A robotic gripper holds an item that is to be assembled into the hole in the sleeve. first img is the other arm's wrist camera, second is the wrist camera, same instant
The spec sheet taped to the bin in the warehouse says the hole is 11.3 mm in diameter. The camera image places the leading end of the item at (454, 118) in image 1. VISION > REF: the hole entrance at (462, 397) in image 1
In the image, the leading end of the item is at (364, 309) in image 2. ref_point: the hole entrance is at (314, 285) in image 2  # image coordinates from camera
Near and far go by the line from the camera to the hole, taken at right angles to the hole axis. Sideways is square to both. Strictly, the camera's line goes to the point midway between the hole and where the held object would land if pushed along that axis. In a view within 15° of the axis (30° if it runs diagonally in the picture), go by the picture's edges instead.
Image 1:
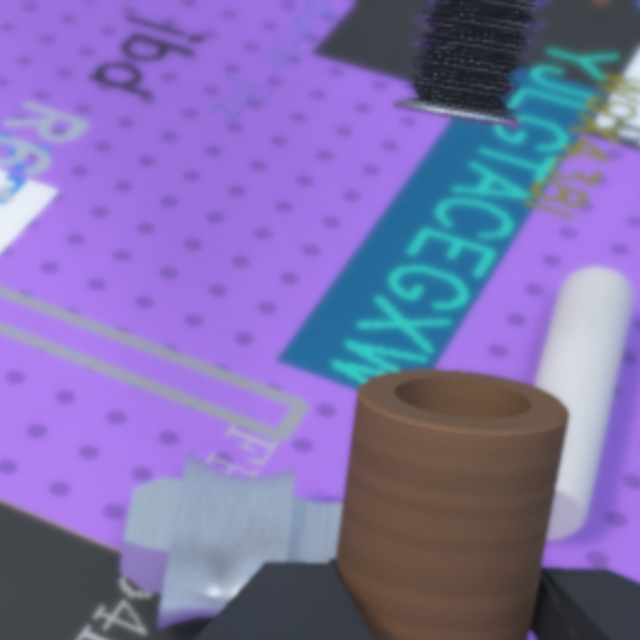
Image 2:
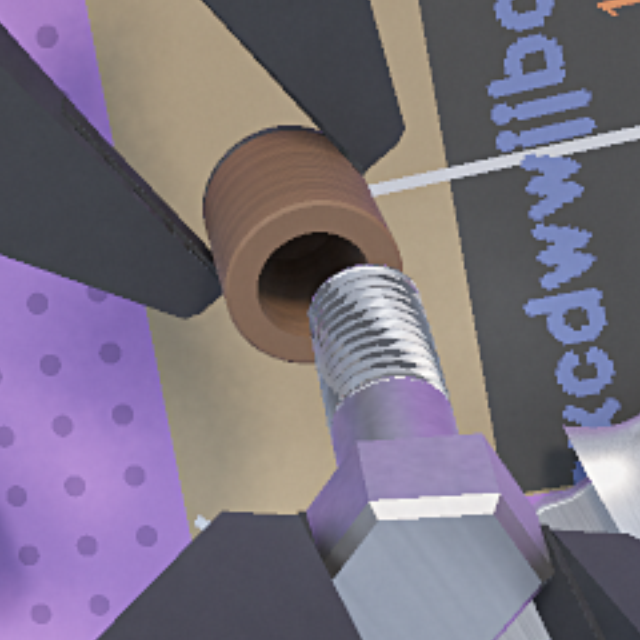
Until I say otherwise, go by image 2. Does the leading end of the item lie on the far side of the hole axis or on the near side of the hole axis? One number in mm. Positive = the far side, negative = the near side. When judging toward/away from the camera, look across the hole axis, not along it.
-7
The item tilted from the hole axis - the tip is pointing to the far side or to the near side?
Near side
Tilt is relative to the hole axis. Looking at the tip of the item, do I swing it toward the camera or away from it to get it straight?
Away
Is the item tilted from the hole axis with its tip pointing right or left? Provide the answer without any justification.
Right
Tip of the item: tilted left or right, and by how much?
Right by 5°
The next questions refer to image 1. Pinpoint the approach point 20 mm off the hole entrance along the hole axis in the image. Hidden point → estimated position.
(499, 159)
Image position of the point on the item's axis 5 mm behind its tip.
(471, 50)
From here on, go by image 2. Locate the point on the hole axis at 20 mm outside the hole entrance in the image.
(346, 371)
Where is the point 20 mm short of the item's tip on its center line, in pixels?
(396, 447)
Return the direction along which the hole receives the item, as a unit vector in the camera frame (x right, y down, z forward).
[0.05, -0.52, 0.85]
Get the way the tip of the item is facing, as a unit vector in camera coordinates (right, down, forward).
[0.06, -0.65, 0.76]
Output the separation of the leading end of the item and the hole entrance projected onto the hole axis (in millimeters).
24 mm
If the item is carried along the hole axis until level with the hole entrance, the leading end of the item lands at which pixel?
(322, 211)
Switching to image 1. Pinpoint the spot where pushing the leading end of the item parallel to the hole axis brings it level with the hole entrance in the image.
(411, 415)
